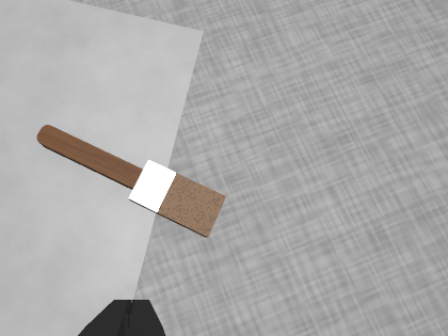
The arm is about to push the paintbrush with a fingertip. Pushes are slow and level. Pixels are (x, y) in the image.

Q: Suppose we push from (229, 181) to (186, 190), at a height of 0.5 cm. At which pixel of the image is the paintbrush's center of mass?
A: (139, 180)

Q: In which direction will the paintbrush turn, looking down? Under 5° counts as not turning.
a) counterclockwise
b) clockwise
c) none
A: b
